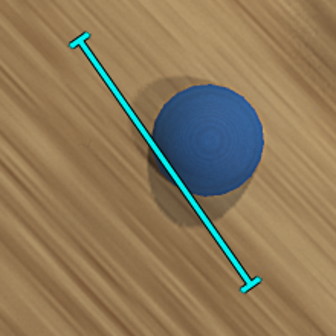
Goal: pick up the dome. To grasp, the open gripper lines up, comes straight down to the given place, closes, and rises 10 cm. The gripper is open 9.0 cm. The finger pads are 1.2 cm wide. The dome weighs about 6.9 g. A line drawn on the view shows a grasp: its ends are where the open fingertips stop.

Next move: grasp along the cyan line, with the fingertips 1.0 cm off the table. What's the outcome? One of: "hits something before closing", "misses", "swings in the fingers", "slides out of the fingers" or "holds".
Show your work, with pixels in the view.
Open fingertips: (79, 40) and (250, 284)
Way in: clear.
The fingers overlap it by 0.6 cm from their tips.
They meet a corner or a slope.
That's too steep for friction to hold.
Answer: slides out of the fingers
